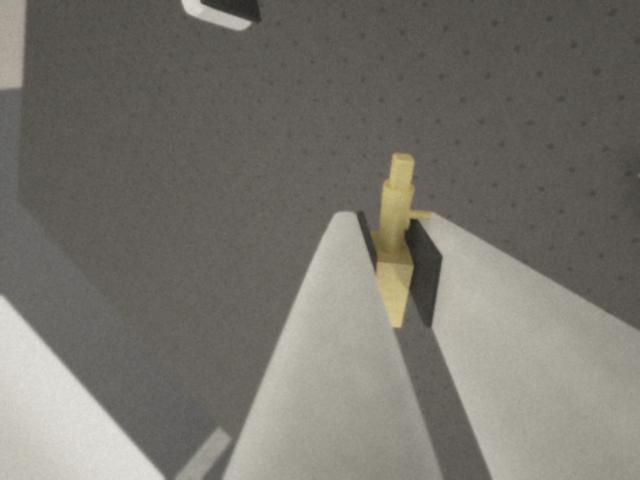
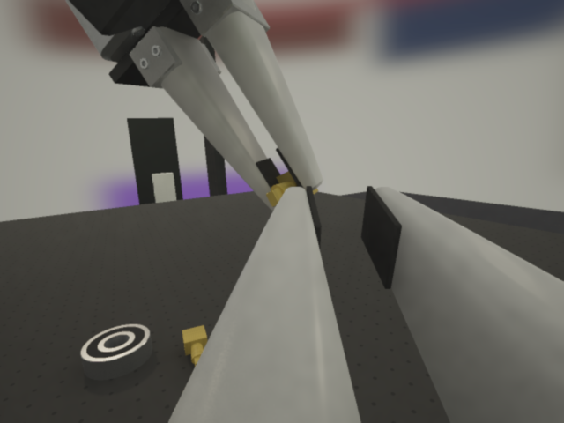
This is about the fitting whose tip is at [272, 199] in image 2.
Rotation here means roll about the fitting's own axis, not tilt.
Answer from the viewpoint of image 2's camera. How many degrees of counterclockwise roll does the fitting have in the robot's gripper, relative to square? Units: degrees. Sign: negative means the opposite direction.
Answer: -5
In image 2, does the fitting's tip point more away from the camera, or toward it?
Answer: toward
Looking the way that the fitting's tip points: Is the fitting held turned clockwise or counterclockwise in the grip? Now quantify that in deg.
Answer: counterclockwise, 5°
